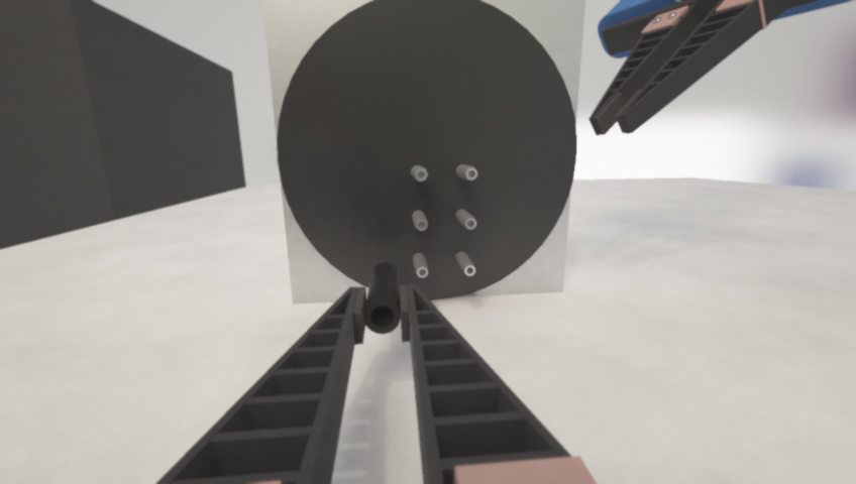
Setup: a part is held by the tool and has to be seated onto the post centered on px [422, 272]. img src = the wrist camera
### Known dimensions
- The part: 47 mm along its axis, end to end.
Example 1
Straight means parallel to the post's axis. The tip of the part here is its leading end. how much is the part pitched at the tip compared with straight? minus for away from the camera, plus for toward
-3°

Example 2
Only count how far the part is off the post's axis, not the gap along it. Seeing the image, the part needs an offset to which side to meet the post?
The right

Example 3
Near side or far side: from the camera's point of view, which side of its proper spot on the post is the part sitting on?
Near side

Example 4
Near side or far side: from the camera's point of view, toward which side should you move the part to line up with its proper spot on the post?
Far side
